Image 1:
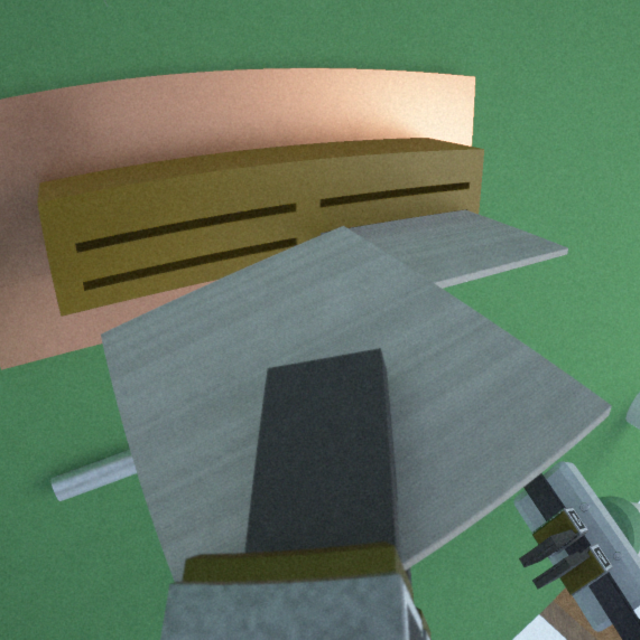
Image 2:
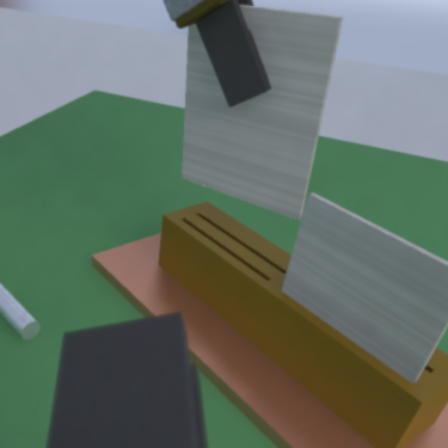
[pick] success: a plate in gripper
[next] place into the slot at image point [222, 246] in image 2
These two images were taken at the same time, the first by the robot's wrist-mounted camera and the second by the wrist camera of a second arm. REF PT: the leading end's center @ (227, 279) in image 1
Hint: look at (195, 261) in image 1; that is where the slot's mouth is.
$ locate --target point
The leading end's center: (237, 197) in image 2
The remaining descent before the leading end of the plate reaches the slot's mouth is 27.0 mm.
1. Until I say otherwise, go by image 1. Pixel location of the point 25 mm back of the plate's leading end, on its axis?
(267, 329)

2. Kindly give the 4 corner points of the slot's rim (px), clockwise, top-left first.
(83, 282), (296, 237), (296, 245), (85, 291)

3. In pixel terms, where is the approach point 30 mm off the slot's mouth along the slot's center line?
(231, 299)

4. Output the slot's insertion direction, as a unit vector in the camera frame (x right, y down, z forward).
[-0.51, -0.39, 0.77]

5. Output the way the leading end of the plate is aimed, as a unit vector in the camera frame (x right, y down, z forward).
[-0.48, -0.46, 0.75]

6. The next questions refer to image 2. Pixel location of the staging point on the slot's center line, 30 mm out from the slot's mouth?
(231, 192)

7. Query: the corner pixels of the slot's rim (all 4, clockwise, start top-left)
(180, 218), (183, 217), (271, 278), (267, 280)

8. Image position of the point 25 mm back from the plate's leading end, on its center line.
(243, 147)

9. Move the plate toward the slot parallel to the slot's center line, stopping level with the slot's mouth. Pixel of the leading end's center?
(228, 244)

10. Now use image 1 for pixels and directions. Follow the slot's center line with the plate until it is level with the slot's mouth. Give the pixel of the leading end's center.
(195, 248)

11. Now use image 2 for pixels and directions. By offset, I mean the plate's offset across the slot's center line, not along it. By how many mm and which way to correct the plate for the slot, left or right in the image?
3 mm left

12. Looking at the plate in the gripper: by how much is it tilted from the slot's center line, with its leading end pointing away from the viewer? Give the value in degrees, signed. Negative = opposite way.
1

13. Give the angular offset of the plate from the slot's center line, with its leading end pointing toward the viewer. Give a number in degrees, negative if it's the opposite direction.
-1

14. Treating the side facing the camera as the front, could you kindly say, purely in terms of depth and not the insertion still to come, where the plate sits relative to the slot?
Behind it

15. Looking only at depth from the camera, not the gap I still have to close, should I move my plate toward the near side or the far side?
Toward the near side.

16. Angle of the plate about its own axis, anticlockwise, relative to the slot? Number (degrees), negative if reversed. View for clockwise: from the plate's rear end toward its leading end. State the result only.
14

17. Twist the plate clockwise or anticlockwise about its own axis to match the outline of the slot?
Clockwise

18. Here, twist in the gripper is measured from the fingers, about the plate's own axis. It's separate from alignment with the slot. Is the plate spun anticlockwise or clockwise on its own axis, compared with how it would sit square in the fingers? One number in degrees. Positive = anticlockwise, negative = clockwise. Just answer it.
-6
